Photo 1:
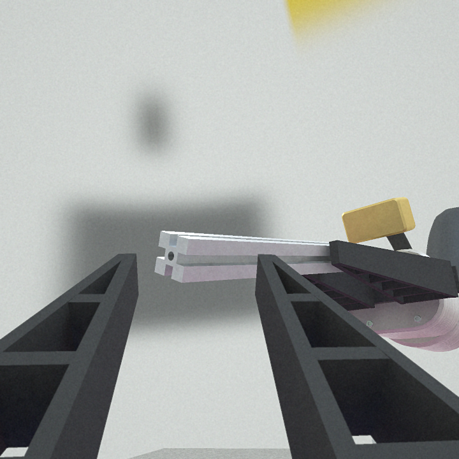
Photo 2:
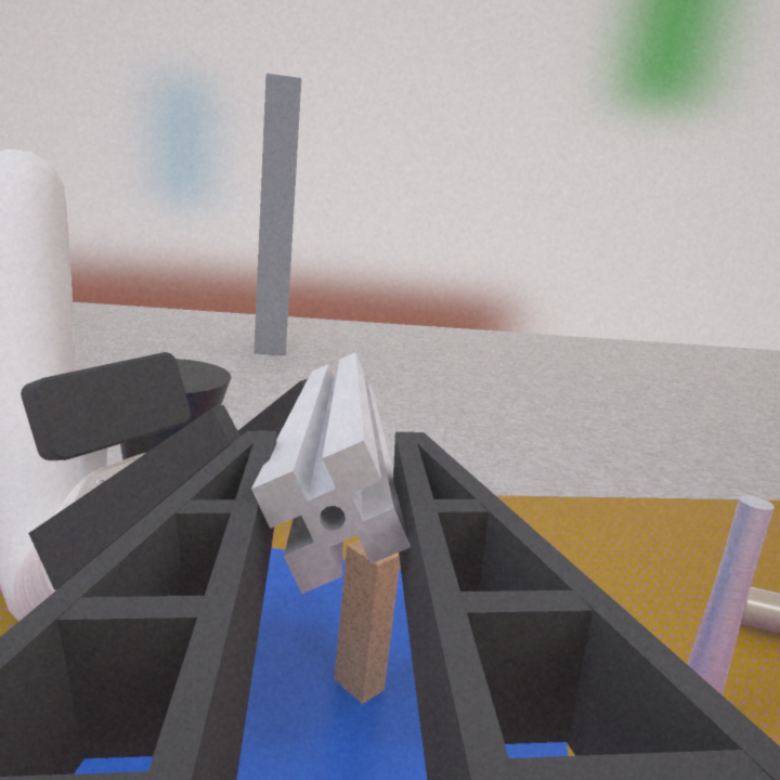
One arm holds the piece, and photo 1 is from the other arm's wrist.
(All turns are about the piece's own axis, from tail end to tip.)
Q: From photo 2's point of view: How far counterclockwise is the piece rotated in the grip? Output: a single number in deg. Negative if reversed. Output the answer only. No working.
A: 24
